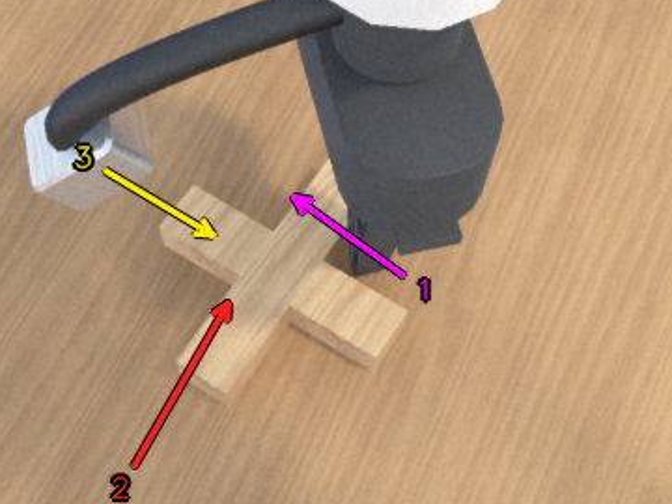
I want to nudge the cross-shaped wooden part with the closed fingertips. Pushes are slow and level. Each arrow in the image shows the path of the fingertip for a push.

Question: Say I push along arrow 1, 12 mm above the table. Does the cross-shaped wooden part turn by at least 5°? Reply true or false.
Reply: true
